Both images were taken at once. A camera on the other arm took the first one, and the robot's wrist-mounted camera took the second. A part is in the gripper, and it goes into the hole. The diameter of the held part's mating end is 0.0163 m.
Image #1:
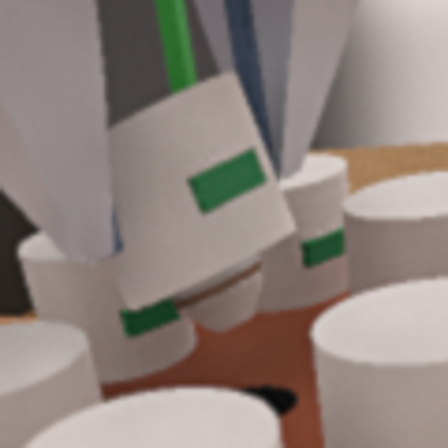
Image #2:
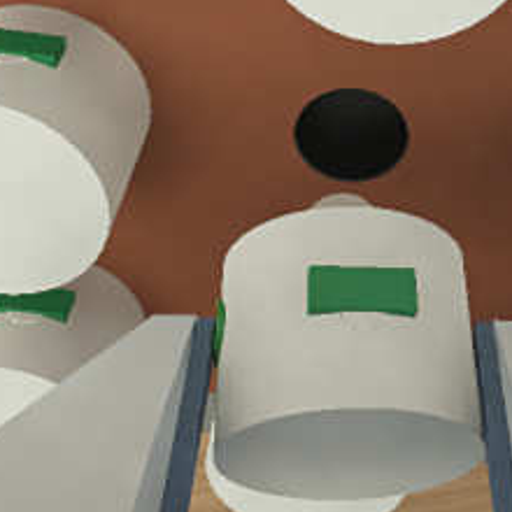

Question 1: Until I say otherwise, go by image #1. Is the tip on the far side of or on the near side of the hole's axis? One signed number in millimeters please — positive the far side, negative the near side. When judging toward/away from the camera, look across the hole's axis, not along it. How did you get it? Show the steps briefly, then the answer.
Image #1: tip at (235, 323), hole at (251, 405)
Image #2: tip at (341, 208), hole at (351, 136)
Let g be the gap along the axis, d the offset away from image #1's camera, and s the offset to the right in image #1
s ≈ -0.5 mm
In image #1 it looks 14.0 mm out along the axis: 0.92 g + 0.39 d = 14.0
In image #2 it looks -0.6 mm across the axis (right is positive): -0.6 d - 0.8 s = -0.6
Solving: g = 14.5 mm, d = 1.7 mm
So: 1.7
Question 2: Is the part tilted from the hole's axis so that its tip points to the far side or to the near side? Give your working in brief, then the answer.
If it were straight, the part would be seen about 72° from end-on
It's seen about 84° from end-on
Its back end leans 84 - 72 = 12° to the far side, so its tip points to the near side
So: near side
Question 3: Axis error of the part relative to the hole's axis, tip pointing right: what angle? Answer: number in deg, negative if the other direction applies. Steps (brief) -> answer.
Tip at (235, 323)
30 mm back along its center line: (156, 142)
If it were straight, that would be at (203, 128)
The difference has a component of 49.7 px left
At about 6.37 px/mm, that's 49.7 / 6.37 = 7.8 mm
Its back end leans asin(7.8 / 30) = 15° that way, so its tip points right
So: 15
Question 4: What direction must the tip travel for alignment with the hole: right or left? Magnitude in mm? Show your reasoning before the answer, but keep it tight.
Tip at (235, 323), hole at (251, 405)
Gap along the axis ≈ 14.4 mm
Pushed straight in, it lands at (248, 401)
Its miss has a component of 3.0 px left
Scale that way ≈ 5.51 px/mm
Offset = 3.0 / 5.51 = 0.5 mm
So: right, 0.5 mm
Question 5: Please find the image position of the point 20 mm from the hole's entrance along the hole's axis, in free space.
(233, 292)
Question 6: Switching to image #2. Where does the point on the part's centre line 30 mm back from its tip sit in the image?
(348, 428)
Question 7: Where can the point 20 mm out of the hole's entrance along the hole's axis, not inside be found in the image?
(345, 225)
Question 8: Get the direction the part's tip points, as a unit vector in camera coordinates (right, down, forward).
[-0.04, -0.77, 0.64]
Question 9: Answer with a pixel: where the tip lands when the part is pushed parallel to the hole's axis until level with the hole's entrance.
(346, 145)
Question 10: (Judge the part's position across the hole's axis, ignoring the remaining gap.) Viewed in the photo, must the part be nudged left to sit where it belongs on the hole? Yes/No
No
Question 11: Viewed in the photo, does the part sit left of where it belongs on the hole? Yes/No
Yes
